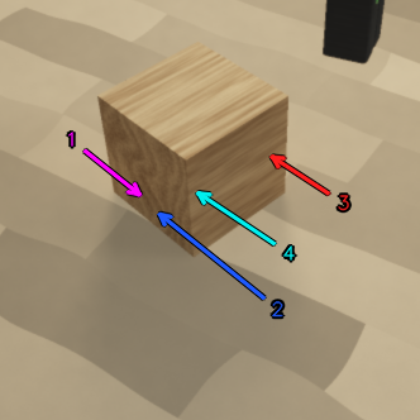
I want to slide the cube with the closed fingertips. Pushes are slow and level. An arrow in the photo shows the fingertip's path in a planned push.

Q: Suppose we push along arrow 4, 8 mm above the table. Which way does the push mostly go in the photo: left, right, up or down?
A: left

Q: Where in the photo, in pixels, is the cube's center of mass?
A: (196, 146)

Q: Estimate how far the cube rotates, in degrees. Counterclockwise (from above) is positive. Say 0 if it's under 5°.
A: -8
